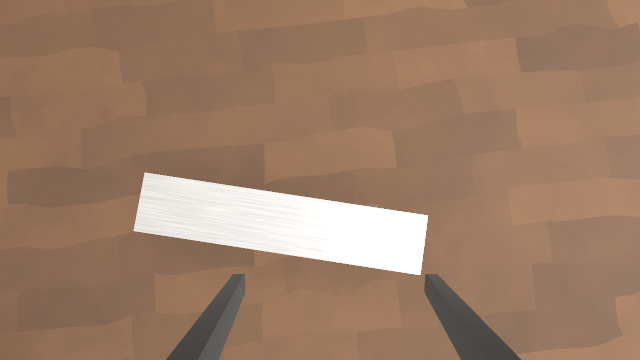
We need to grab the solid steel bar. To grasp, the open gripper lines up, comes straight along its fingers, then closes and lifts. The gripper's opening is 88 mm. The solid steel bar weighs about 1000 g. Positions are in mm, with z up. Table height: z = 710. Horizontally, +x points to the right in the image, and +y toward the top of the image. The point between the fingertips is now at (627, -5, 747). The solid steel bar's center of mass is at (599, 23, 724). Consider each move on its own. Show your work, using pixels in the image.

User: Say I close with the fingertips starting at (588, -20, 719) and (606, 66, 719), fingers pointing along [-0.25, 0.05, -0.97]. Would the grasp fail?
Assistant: Open fingertips: (265, 297) and (296, 147)
Their height above the table: 9 mm
Way in: clear.
The fingers overlap it by 21 mm from their tips.
Width at the pads: 31 mm
Once gripped, the pads press on it head-on.
Weight: about 1000 g
Center of mass: (283, 221)
The pads can hold that.
Answer: No.

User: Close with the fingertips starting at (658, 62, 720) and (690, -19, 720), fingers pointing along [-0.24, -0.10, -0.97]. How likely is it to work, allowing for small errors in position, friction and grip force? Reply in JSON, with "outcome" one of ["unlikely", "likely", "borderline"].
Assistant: Open fingertips: (385, 153) and (444, 296)
Their height above the table: 10 mm
Way in: clear.
The fingers overlap it by 19 mm from their tips.
They meet a corner or a slope.
That's too steep for friction to hold.
Answer: {"outcome": "unlikely"}

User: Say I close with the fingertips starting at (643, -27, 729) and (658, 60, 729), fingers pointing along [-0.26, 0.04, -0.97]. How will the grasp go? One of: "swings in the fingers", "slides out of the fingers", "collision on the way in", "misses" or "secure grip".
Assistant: Open fingertips: (363, 315) and (388, 156)
Their height above the table: 19 mm
Way in: clear.
The fingers overlap it by 11 mm from their tips.
Width at the pads: 30 mm
Once gripped, the pads press on it head-on.
Weight: about 1000 g
Center of mass: (283, 221)
That's more twist than the pads can resist.
Answer: swings in the fingers
